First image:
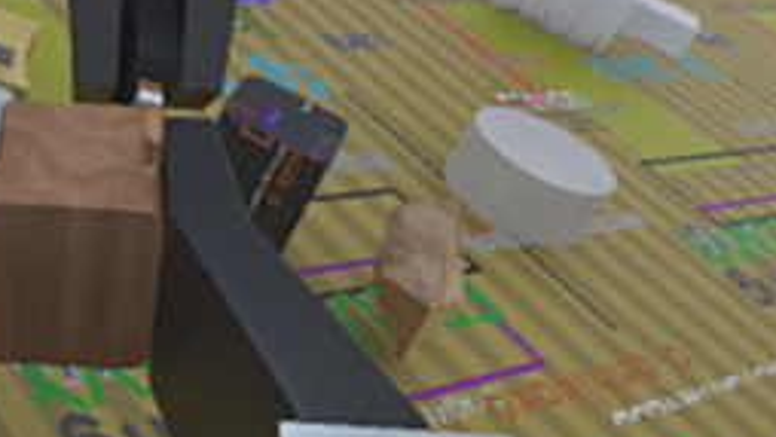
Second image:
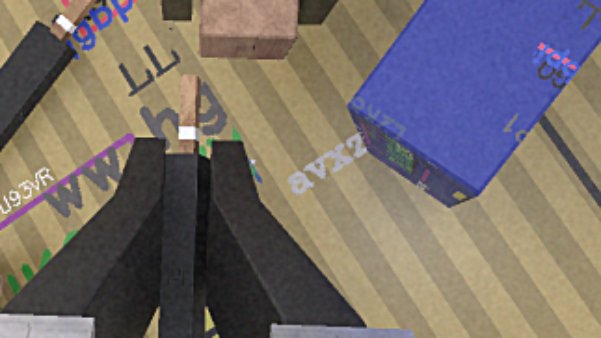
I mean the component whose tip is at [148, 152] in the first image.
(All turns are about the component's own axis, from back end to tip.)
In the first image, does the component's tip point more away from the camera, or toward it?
Toward
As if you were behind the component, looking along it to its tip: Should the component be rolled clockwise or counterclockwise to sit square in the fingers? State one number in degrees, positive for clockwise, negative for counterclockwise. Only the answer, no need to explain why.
+13
